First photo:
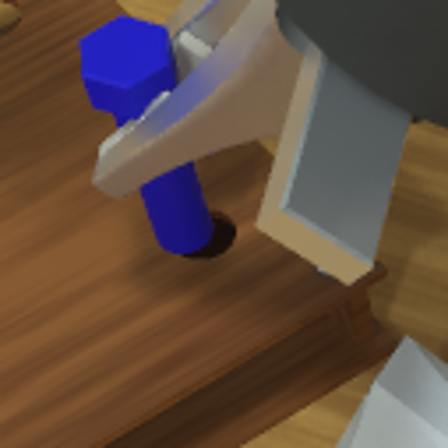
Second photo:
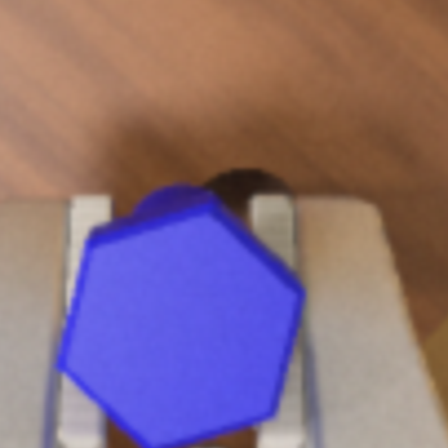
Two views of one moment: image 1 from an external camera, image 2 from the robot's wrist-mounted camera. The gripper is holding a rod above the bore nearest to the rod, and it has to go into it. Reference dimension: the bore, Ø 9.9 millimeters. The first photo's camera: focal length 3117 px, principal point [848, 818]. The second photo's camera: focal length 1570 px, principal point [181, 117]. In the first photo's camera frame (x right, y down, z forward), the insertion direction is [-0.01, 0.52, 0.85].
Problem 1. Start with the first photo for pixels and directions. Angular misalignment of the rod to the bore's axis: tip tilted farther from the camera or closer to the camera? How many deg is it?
1° farther
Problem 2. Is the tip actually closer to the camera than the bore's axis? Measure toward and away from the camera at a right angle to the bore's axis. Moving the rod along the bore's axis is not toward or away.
Yes
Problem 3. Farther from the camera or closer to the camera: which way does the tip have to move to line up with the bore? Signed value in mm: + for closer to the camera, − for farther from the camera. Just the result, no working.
-5
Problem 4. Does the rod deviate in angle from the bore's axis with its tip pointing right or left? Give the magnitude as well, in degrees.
3° right
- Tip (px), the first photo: [184, 231]
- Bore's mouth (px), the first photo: [202, 234]
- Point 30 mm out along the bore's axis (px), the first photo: [167, 87]
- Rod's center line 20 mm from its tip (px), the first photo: [153, 137]
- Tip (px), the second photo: [181, 239]
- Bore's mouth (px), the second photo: [245, 229]
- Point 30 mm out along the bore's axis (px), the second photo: [287, 308]
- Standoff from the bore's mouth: 7 mm
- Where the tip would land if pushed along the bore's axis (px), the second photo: [177, 226]
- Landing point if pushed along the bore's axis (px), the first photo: [192, 261]
